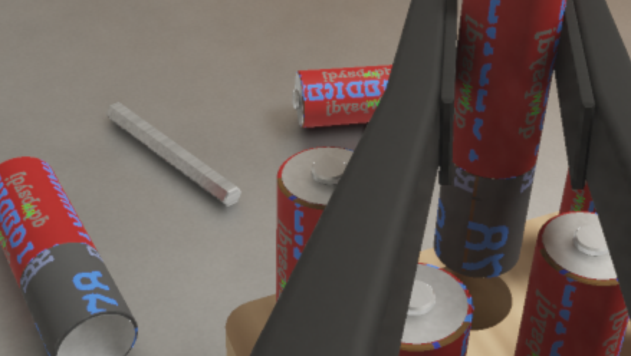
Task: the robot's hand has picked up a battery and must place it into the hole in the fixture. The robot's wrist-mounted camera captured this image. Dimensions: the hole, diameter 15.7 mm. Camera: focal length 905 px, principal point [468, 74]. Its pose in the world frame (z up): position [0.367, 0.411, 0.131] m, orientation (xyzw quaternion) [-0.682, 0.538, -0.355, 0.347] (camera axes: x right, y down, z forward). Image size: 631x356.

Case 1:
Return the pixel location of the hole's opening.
[466, 296]
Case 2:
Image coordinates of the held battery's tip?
[476, 249]
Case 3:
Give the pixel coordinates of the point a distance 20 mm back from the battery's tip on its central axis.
[491, 150]
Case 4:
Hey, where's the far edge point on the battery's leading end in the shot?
[480, 221]
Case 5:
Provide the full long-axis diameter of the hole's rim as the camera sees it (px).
92
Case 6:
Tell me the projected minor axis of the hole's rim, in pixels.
65
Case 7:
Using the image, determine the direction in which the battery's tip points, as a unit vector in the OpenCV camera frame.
[-0.11, 0.86, 0.50]
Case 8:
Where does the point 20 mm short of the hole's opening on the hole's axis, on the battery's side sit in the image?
[480, 204]
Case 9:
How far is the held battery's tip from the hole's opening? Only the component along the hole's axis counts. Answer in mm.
10.6 mm
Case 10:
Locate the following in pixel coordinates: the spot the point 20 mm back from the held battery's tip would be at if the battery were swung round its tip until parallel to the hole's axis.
[491, 150]
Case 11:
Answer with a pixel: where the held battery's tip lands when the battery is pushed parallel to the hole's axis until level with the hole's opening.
[469, 296]
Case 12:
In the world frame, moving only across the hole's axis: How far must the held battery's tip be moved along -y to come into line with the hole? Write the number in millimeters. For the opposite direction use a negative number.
-0.4
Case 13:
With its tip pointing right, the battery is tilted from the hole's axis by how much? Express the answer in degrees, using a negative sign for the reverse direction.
0
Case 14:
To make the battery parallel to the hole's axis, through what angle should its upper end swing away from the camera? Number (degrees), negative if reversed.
0
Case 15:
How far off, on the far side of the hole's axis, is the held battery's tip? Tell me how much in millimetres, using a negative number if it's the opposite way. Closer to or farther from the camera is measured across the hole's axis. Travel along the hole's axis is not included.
0.1
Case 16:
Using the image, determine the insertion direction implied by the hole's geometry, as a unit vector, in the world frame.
[0.00, 0.00, -1.00]
